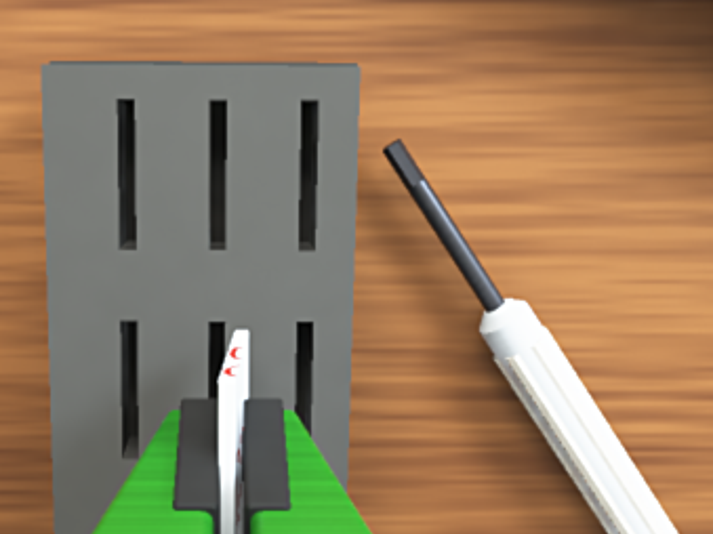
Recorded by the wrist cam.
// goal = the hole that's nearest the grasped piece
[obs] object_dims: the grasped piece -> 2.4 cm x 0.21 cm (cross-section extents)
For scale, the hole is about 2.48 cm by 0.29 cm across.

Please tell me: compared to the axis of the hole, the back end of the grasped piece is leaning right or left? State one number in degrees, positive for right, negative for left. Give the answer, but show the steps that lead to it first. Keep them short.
Leading end at (242, 401)
30 mm back along its center line: (228, 464)
If it were straight, that would be at (244, 465)
The difference has a component of 16.3 px left
At about 7.44 px/mm, that's 16.3 / 7.44 = 2.2 mm
Its back end leans asin(2.2 / 30) = 4° that way, so its leading end points right
Answer: -4
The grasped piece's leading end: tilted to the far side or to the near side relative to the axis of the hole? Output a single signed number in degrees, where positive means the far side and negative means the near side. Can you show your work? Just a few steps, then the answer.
Leading end at (242, 401)
30 mm back along its center line: (228, 464)
If it were straight, that would be at (244, 465)
The difference has a component of 0.0 px to the far side
At about 7.08 px/mm, that's 0.0 / 7.08 = 0.0 mm
Its back end leans asin(0.0 / 30) = 0° that way
Answer: 0
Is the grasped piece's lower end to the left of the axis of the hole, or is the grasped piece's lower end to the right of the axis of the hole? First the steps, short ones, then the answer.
Leading end at (242, 401), hole at (216, 391)
Gap along the axis ≈ 7.1 mm
Pushed straight in, it lands at (241, 389)
Its miss has a component of 24.9 px right
Scale that way ≈ 5.79 px/mm
Offset = 24.9 / 5.79 = 4.3 mm
Answer: right
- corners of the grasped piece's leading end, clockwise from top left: (235, 330), (248, 330), (248, 470), (235, 470)
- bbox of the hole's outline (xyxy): [208, 321, 225, 460]
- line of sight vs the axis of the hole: 16°
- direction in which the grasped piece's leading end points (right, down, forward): [0.07, -0.18, 0.98]
